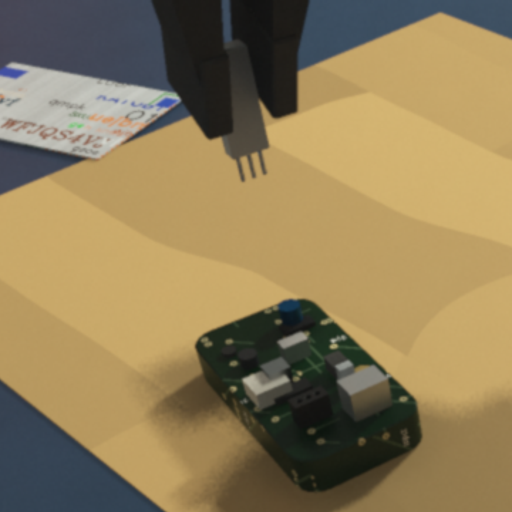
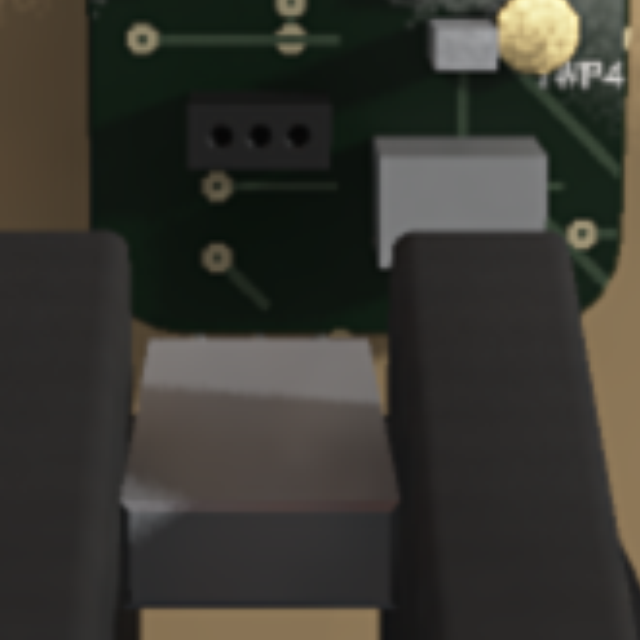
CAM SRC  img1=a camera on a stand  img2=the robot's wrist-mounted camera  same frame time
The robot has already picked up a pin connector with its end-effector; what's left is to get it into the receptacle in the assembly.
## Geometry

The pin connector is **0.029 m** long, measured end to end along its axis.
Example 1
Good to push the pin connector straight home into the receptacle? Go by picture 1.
Yes. It's lined up and straight, so push it straight in.
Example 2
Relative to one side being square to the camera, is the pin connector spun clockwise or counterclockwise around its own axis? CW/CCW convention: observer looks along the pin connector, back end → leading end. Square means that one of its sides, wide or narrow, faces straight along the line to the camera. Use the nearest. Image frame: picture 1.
counterclockwise
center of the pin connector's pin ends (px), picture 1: (254, 177)
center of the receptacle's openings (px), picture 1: (308, 396)
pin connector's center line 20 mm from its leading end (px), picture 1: (232, 88)
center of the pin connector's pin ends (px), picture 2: (258, 346)
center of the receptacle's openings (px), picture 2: (259, 136)
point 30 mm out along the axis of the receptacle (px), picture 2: (259, 217)
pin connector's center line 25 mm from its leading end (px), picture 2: (260, 522)
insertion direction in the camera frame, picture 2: [0.00, -0.23, 0.97]
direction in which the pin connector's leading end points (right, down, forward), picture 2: [0.00, -0.23, 0.97]
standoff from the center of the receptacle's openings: 61.6 mm
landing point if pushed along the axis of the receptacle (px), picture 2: (259, 134)
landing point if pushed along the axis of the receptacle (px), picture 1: (307, 396)
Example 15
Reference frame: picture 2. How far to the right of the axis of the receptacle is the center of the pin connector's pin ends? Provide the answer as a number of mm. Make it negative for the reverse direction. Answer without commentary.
0.0
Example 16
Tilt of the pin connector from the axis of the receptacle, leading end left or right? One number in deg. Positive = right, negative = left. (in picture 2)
0
